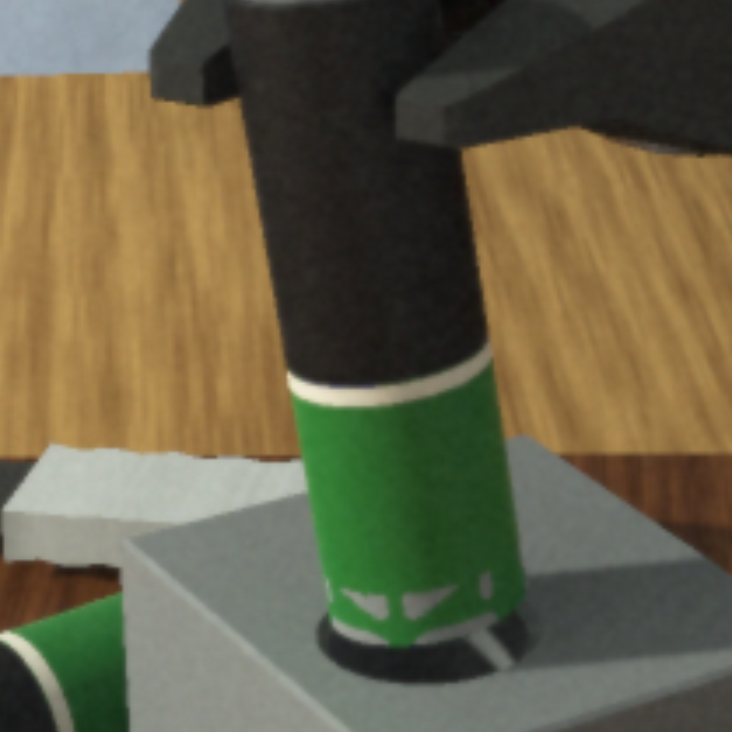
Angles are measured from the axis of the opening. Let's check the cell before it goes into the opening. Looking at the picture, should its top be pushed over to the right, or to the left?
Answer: Right
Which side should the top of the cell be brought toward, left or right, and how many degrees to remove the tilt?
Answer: Right, 7°
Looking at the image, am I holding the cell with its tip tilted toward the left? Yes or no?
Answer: No
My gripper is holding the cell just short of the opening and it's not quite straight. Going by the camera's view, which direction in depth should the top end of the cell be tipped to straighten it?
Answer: Toward the camera
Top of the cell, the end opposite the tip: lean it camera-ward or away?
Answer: Camera-ward
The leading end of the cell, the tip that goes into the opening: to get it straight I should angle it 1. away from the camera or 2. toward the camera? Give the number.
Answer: 1
